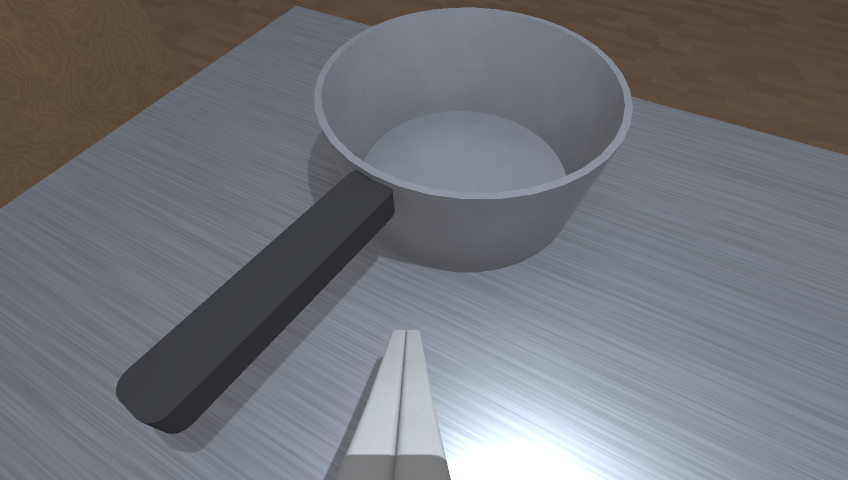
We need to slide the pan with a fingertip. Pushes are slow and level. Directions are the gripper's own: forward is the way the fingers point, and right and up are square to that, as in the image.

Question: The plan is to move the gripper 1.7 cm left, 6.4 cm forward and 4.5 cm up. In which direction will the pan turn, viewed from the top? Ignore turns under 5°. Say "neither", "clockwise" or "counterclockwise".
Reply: clockwise

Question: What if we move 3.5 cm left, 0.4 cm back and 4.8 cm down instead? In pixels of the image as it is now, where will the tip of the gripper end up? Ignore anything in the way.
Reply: (325, 443)

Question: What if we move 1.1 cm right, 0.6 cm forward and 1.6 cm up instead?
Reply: (433, 289)

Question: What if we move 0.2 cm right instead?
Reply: (411, 336)

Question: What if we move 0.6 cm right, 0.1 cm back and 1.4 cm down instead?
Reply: (421, 368)

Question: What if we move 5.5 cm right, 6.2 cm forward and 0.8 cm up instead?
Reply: (515, 255)

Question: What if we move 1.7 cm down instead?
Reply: (407, 373)

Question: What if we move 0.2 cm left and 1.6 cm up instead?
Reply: (400, 299)

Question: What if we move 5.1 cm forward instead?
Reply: (409, 281)
